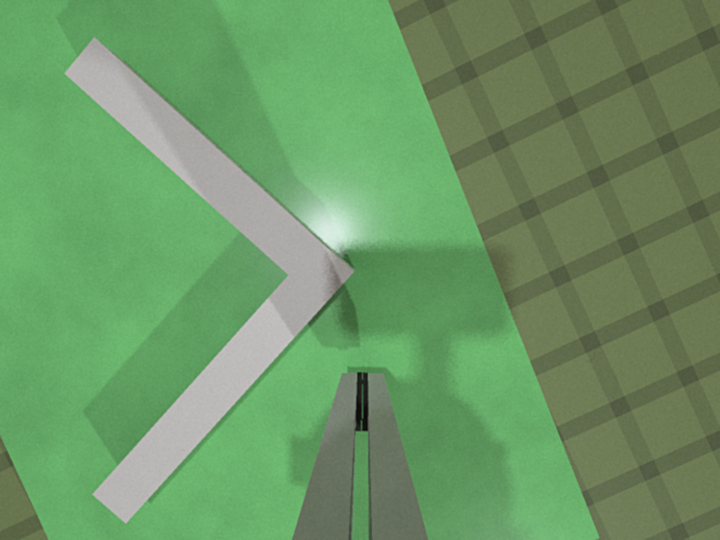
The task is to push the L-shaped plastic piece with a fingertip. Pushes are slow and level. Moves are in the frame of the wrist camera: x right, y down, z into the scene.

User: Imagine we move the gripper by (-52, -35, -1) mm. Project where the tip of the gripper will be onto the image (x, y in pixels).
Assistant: (249, 309)

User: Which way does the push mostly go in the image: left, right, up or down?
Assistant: left

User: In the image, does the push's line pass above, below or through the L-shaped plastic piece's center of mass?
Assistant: Through it

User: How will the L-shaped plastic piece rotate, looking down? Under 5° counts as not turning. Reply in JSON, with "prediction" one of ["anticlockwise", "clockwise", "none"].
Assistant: {"prediction": "none"}
